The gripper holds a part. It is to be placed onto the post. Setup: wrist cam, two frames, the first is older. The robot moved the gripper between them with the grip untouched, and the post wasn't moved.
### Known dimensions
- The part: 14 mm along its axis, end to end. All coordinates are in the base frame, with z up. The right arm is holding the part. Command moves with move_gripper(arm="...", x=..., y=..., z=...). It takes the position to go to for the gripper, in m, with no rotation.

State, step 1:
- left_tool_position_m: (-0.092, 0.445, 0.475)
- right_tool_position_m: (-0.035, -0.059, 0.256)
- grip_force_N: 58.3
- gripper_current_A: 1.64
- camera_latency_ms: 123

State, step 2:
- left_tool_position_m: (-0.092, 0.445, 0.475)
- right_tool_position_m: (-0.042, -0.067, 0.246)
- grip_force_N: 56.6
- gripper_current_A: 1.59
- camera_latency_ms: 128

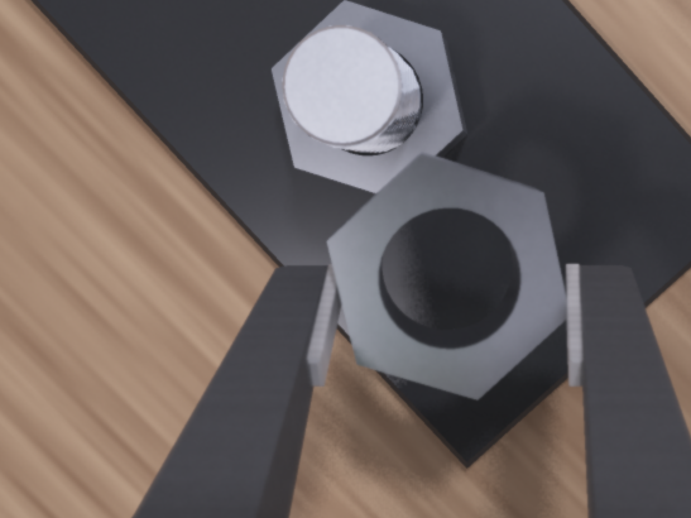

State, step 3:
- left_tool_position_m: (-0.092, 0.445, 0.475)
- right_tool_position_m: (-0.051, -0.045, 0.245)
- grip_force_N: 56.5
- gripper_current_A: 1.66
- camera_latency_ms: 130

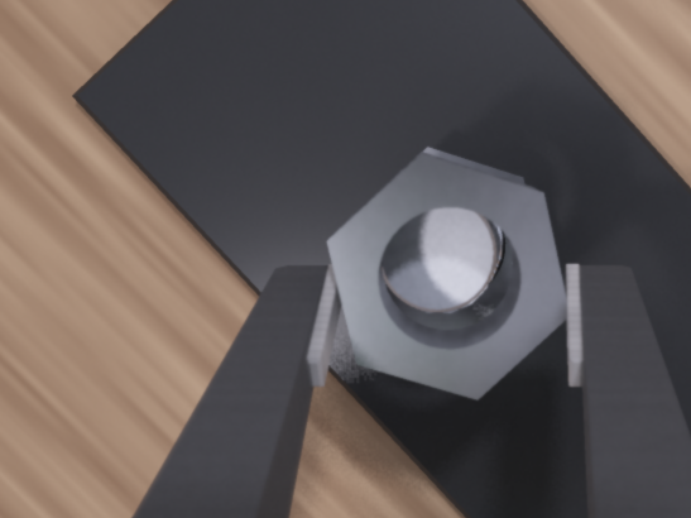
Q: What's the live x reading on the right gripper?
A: -0.051 m

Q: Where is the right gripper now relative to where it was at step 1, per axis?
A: (-0.016, 0.014, -0.011)
